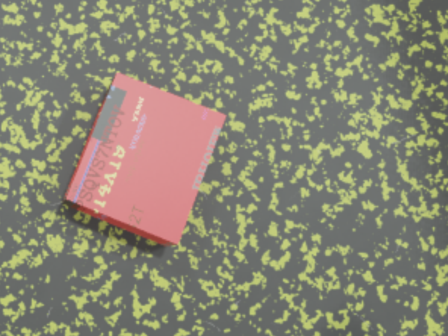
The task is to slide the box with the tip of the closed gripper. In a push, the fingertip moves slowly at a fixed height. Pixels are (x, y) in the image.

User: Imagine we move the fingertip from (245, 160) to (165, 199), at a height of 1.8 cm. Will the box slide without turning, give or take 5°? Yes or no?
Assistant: No
